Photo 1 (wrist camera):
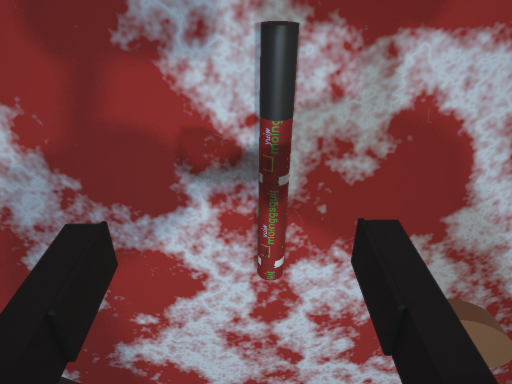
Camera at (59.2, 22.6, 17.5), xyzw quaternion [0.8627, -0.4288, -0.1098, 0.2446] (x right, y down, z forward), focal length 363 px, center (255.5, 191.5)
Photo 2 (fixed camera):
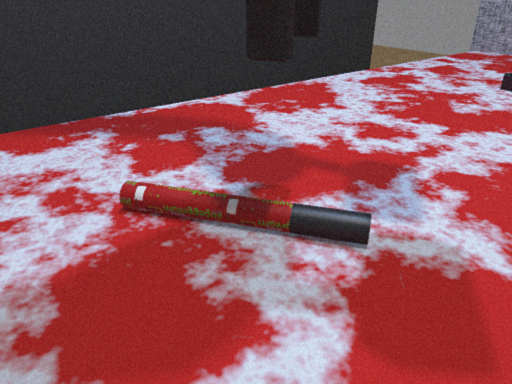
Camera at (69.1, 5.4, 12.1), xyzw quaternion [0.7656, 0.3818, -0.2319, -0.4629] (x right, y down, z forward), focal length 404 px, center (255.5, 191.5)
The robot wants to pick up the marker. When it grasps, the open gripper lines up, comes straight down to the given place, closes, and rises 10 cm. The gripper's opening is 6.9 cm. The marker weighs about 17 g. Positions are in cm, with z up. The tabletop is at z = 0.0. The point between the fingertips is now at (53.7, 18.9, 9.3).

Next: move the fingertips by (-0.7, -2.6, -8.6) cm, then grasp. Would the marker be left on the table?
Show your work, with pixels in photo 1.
Open fingertips: (206, 169) and (339, 168)
Their height above the table: 0.7 cm
Way in: clear.
The fingers overlap it by 0.9 cm from their tips.
Width at the pads: 1.5 cm
Once gripped, the pads press on it head-on.
Weight: about 17 g
Center of mass: (274, 170), 0.0 cm horizontally from the middle of where it's gripped
The pads can hold that.
Answer: No.

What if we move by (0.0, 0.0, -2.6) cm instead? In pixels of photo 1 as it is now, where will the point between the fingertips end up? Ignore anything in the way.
(236, 194)

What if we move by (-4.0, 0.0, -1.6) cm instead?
(171, 282)
